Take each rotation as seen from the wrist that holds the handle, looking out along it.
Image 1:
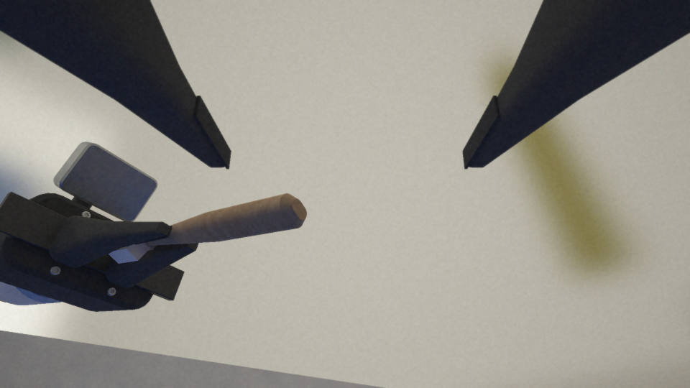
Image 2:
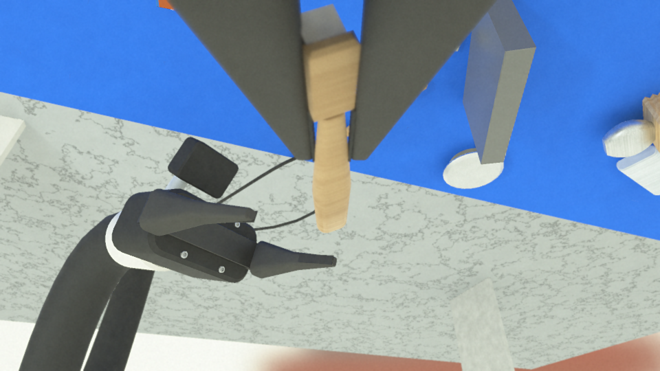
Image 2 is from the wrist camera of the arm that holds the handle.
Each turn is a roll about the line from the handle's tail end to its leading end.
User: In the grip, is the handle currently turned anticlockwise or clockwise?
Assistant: anticlockwise
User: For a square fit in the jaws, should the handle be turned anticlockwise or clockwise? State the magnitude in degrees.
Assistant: clockwise, 21°
